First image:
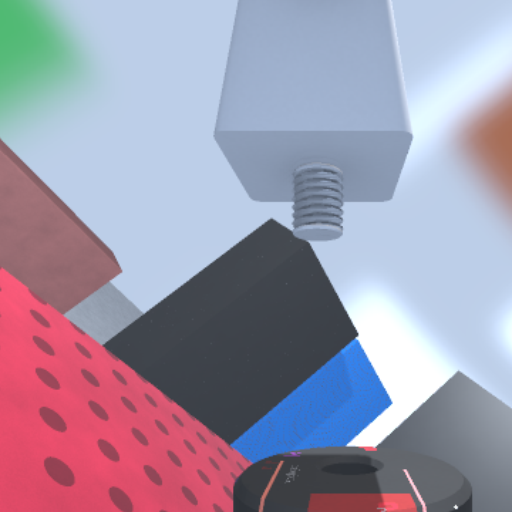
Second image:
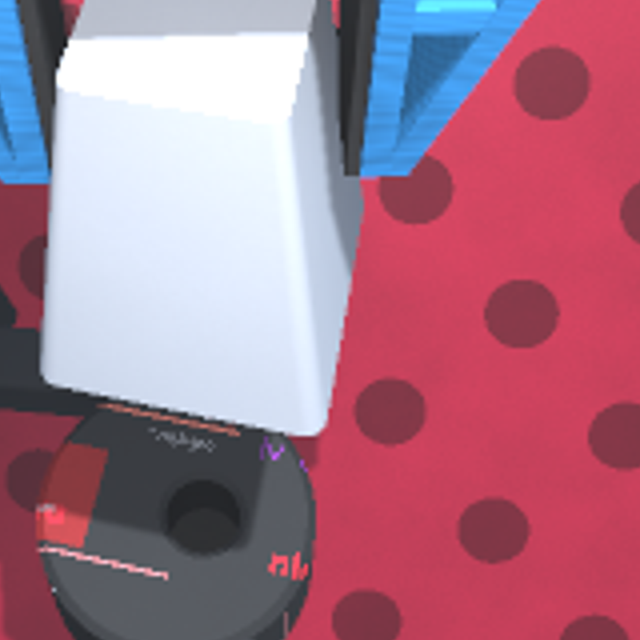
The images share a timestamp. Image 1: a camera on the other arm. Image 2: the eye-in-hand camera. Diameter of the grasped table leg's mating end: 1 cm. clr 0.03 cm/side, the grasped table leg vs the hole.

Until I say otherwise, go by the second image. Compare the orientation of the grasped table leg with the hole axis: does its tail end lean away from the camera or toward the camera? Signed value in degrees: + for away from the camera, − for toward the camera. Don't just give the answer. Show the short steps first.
Tip at (210, 332)
50 mm back along its center line: (197, 78)
If it were straight, that would be at (199, 78)
The difference has a component of 0.0 px away from the camera
At about 8.38 px/mm, that's 0.0 / 8.38 = 0.0 mm
Its tail end leans asin(0.0 / 50) = 0° that way
=> 0
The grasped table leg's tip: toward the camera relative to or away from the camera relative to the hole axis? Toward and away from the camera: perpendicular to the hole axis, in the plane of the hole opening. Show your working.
The second image: tip at (210, 332), hole at (202, 513)
The first image: tip at (317, 235), hole at (349, 464)
Let g be the gap along the axis, d the offset away from the second image's camera, and s the offset to the right in the second image
s ≈ 2.3 mm
In the second image it looks 20.6 mm out along the axis: 0.36 g + 0.93 d - 0.01 s = 20.6
In the first image it looks 41.8 mm out along the axis: 0.97 g - 0.08 d + 0.25 s = 41.8
Solving: g = 43.0 mm, d = 5.5 mm
=> away
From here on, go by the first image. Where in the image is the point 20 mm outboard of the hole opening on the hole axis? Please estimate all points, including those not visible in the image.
(349, 356)
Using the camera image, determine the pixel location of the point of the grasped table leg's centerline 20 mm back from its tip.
(318, 132)
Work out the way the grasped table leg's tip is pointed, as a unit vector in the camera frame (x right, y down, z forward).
[0.00, 1.00, -0.04]
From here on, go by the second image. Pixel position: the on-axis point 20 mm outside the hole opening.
(199, 456)
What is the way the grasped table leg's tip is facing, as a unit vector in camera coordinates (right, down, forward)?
[0.05, 0.64, 0.76]
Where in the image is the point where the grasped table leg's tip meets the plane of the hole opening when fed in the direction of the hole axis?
(216, 474)
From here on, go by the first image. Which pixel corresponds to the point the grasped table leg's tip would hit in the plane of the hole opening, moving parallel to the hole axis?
(317, 463)
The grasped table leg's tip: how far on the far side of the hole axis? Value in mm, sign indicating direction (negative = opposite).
0.8
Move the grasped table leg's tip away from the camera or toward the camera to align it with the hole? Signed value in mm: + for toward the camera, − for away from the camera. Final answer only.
0.8
